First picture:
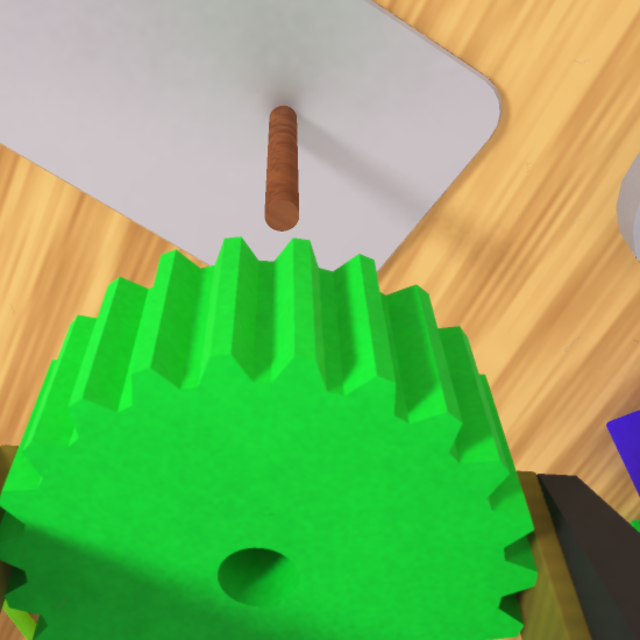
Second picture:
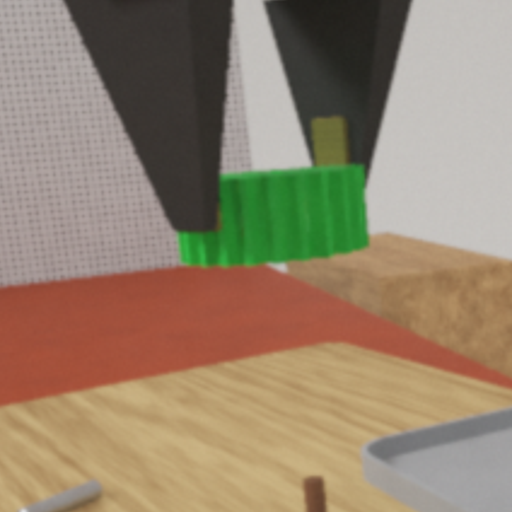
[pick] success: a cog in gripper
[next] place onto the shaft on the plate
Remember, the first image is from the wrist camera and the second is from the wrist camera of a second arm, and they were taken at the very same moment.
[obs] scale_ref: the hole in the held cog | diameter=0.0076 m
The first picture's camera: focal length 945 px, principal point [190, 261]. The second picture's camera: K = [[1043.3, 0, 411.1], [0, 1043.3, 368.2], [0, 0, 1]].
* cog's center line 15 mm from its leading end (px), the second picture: [270, 195]
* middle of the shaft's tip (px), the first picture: [281, 215]
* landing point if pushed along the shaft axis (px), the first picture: [271, 198]

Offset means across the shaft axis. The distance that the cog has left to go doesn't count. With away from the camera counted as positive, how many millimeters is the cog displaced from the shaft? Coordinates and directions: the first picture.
-3.3 mm

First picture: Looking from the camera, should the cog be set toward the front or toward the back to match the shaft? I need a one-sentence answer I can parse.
It should be set toward the back.
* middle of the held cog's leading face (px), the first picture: [263, 434]
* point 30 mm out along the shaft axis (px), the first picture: [280, 305]
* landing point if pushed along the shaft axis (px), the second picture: [299, 479]
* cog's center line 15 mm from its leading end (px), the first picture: [259, 531]
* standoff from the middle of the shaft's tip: 63.6 mm
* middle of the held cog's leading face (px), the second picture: [276, 252]
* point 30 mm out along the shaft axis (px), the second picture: [302, 374]
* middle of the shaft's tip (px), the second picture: [313, 479]
